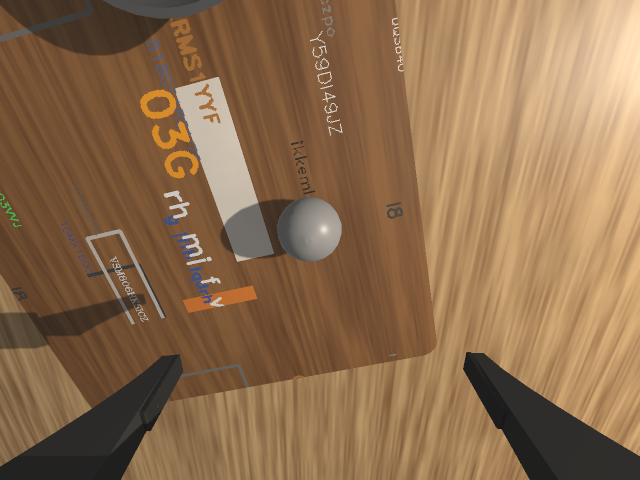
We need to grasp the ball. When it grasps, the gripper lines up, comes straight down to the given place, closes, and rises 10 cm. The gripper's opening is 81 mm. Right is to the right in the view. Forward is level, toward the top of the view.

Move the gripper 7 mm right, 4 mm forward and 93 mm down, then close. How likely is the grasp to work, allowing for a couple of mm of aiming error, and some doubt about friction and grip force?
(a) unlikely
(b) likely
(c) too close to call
c

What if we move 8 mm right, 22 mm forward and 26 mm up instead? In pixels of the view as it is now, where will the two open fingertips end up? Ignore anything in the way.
[148, 371] and [587, 368]

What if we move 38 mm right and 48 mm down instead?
[315, 281] and [504, 280]

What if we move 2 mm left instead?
[174, 362] and [456, 360]

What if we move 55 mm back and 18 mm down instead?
[221, 437] and [422, 436]

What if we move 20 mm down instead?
[206, 319] and [439, 317]

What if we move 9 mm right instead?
[213, 362] and [495, 360]

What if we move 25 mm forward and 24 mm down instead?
[199, 248] and [446, 246]

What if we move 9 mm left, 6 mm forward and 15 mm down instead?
[168, 313] and [418, 311]
